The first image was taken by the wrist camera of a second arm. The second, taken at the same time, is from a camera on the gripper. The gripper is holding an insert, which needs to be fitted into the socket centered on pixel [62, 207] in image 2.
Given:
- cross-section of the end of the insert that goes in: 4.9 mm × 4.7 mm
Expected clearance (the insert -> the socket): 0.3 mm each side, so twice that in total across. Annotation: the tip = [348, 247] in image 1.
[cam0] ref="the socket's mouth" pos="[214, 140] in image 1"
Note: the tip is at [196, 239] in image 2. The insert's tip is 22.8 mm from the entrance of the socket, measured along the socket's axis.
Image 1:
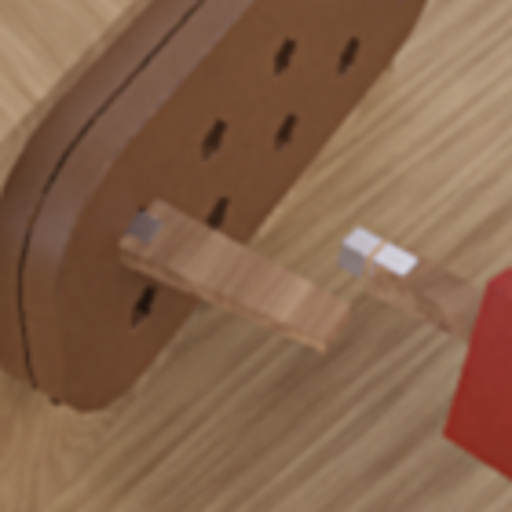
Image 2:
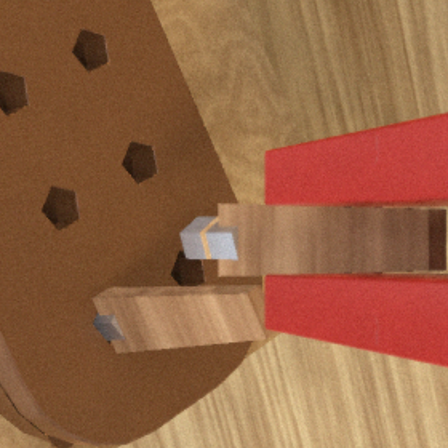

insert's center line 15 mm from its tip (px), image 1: [457, 307]
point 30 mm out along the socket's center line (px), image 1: [430, 241]
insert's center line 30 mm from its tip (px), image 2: [414, 239]
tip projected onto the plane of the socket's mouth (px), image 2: [76, 255]
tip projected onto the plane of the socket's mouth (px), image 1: [184, 169]

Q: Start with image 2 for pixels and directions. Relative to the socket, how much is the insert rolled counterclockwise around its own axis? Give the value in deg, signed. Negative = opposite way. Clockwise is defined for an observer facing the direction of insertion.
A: -26

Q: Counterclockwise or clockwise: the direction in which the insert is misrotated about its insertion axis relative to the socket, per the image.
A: clockwise

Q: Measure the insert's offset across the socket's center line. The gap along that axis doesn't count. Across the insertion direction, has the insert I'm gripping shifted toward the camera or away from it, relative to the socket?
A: It has shifted away from the camera.

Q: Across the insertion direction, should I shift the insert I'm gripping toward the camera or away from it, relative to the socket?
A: I should shift it toward the camera.

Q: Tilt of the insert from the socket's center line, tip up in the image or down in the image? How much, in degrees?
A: up, 5°

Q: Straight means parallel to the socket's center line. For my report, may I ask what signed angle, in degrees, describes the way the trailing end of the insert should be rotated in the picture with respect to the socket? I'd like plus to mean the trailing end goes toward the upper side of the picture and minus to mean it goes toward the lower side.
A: +5°

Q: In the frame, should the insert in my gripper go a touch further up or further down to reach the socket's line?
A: up

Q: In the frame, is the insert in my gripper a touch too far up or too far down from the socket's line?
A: down
